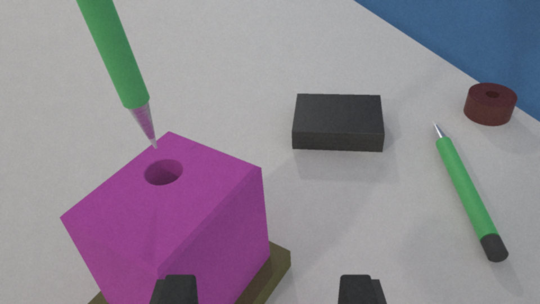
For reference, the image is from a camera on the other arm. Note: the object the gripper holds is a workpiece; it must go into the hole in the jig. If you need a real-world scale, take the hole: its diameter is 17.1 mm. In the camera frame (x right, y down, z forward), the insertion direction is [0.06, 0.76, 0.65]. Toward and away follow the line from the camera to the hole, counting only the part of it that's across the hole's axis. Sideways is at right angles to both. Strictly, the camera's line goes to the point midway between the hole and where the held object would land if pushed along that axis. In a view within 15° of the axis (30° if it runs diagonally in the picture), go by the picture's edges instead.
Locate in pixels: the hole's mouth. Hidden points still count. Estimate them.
(163, 171)
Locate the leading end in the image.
(156, 147)
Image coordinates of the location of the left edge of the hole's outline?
(144, 176)
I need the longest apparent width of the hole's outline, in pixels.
40
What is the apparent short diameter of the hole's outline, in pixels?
25
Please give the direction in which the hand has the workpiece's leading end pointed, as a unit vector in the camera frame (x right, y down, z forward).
[0.13, 0.72, 0.68]
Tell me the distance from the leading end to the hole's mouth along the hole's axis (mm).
11
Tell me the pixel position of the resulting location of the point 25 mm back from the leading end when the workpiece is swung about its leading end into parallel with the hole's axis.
(141, 99)
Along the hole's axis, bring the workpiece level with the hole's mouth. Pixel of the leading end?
(161, 167)
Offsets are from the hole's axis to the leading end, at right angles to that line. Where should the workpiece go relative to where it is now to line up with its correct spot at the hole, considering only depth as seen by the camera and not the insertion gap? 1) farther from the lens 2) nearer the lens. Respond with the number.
2
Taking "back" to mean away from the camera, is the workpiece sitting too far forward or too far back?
too far back
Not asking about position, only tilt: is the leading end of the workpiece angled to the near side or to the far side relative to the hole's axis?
far side
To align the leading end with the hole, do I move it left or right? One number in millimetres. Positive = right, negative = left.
0
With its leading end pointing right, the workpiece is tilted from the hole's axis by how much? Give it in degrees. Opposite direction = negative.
5
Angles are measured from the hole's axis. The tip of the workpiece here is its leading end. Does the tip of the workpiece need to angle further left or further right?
Further left
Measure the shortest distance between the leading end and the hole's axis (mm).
3
